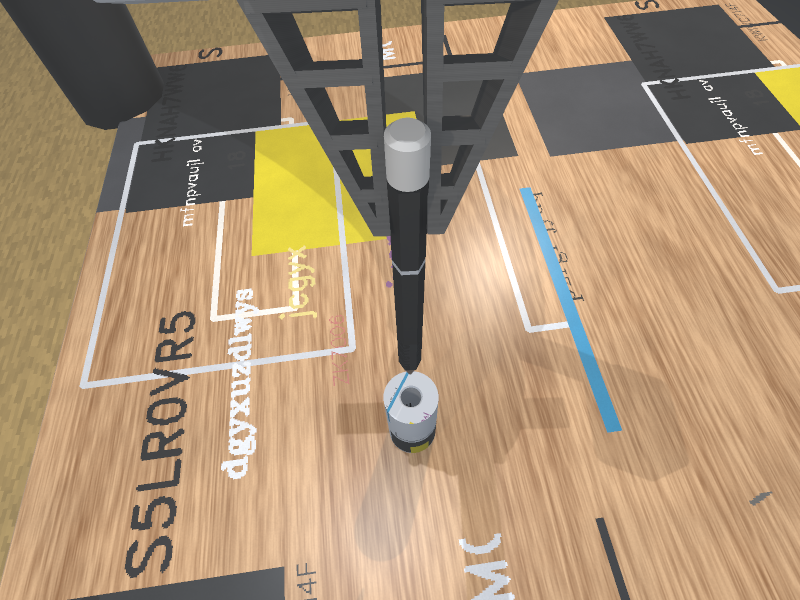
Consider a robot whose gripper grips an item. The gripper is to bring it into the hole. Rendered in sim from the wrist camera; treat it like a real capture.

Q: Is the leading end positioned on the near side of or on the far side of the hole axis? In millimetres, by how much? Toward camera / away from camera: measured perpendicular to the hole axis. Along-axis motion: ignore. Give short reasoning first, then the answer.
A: Leading end at (410, 374), hole at (410, 396)
Gap along the axis ≈ 21.1 mm
Pushed straight in, it lands at (411, 394)
Its miss has a component of 2.4 px to the far side
Scale that way ≈ 2.34 px/mm
Offset = 2.4 / 2.34 = 1.0 mm
Answer: 1.0 mm to the far side

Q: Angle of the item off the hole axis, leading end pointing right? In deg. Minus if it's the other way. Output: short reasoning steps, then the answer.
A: Leading end at (410, 374)
50 mm back along its center line: (409, 312)
If it were straight, that would be at (406, 305)
The difference has a component of 2.1 px right
At about 3.53 px/mm, that's 2.1 / 3.53 = 0.6 mm
Its rear end leans asin(0.6 / 50) = 1° that way, so its leading end points left
Answer: -1

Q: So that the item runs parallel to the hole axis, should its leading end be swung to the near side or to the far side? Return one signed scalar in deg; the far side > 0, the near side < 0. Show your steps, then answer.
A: If it were straight, the item would be seen about 23° from end-on
It's seen about 20° from end-on
Its rear end leans 23 - 20 = 3° to the near side, so its leading end points to the far side
Answer: -3

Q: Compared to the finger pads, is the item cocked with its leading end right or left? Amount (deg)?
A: 1 deg left

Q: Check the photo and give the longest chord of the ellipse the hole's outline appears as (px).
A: 21

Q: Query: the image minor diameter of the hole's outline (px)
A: 20

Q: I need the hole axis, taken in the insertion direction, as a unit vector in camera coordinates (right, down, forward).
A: [0.04, 0.52, 0.85]

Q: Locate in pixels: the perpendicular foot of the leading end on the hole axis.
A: (410, 376)

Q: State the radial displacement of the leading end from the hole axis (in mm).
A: 1.0
